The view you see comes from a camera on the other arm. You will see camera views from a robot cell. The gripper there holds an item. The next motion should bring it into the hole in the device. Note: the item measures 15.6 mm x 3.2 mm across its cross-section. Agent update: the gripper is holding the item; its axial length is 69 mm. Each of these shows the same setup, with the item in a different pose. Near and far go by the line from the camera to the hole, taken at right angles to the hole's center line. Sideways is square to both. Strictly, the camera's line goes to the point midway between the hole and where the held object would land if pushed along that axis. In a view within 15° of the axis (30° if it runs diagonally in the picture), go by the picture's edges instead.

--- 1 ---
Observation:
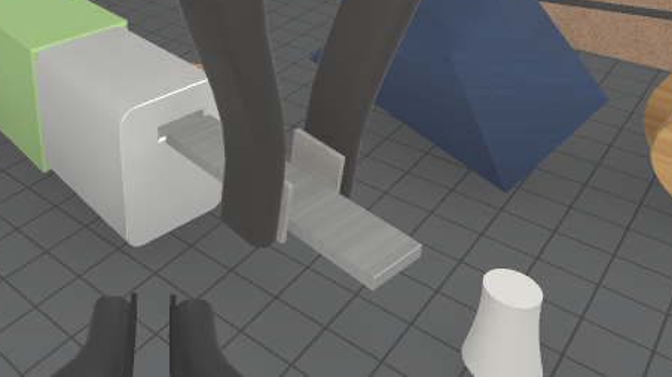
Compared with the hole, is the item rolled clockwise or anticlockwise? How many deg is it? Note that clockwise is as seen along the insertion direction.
0°
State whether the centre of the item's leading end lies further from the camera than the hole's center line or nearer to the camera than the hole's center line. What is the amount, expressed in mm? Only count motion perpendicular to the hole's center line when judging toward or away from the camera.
Nearer, 0.1 mm
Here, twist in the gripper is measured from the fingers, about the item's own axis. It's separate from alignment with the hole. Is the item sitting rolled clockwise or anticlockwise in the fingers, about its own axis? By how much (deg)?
Anticlockwise, 2°
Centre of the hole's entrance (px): (182, 124)

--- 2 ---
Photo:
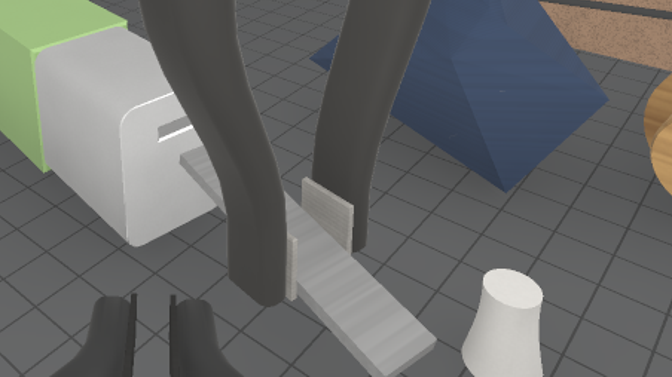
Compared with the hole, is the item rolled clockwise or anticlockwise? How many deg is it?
Clockwise, 1°
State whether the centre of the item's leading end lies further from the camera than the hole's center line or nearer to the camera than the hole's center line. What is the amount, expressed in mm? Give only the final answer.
Nearer, 0.7 mm
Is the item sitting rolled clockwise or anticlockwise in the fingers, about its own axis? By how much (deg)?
0°
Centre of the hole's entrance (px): (182, 124)

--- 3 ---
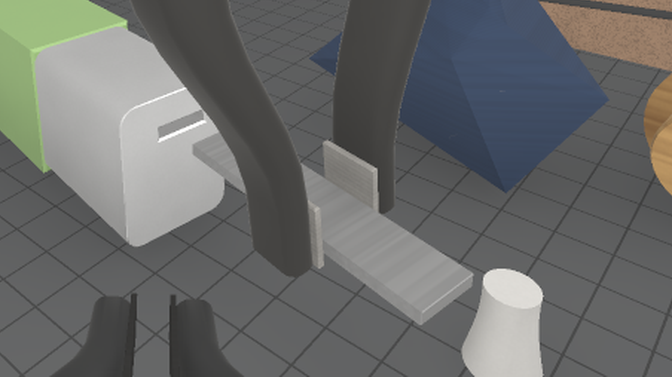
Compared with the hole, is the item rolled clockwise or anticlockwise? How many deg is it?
Anticlockwise, 2°
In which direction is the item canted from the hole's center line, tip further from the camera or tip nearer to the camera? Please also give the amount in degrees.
Further, 1°
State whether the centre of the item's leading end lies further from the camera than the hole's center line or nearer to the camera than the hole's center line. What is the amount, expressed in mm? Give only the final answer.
Nearer, 2.0 mm
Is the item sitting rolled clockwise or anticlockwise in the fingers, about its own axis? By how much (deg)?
Clockwise, 6°
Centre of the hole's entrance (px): (182, 124)

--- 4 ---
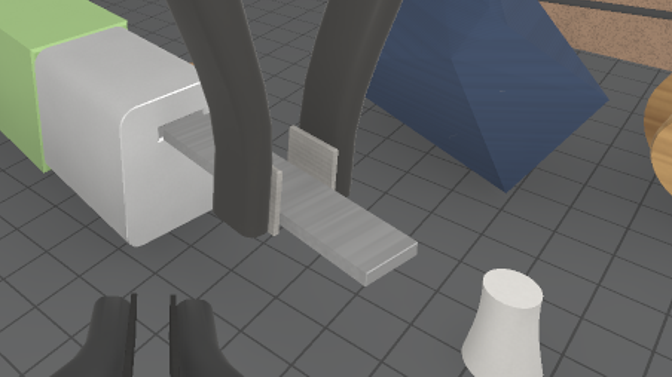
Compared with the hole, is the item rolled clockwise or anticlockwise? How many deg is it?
Clockwise, 1°
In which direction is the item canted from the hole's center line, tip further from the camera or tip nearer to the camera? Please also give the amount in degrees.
Further, 2°
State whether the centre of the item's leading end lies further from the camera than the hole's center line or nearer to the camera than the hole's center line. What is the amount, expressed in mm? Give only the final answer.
Nearer, 1.7 mm
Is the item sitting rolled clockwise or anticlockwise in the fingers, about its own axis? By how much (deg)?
Anticlockwise, 3°
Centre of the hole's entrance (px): (182, 124)

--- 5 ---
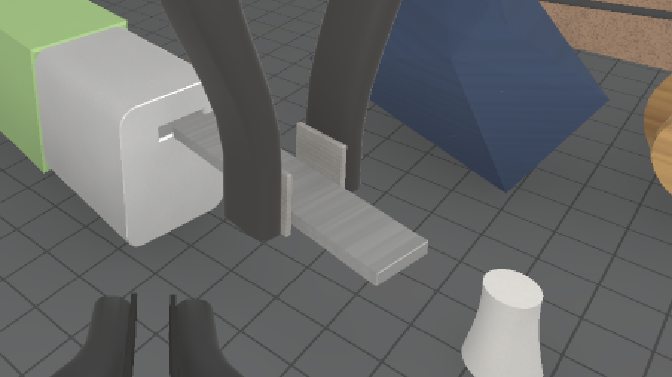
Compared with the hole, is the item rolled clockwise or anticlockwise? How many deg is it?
0°
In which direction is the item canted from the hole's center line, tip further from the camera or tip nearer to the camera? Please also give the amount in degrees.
Further, 2°
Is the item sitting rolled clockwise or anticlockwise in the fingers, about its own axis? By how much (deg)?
0°
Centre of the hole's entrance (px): (182, 124)

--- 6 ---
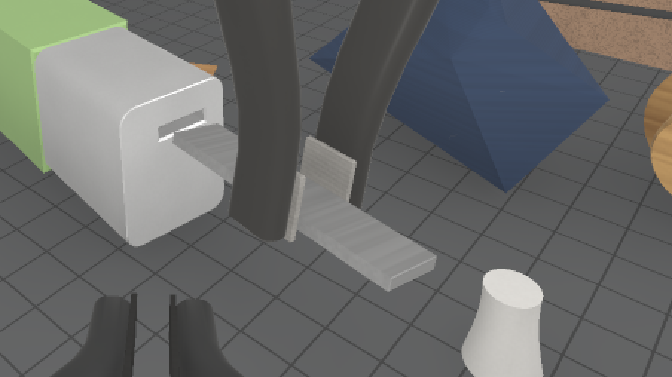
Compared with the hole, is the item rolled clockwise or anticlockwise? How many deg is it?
Clockwise, 11°
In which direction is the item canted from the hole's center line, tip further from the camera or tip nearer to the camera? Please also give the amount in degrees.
0°
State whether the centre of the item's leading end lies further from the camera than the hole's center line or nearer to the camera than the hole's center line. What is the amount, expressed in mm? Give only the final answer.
0.0 mm
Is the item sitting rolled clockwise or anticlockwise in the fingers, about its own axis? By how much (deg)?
0°
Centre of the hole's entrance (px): (182, 124)
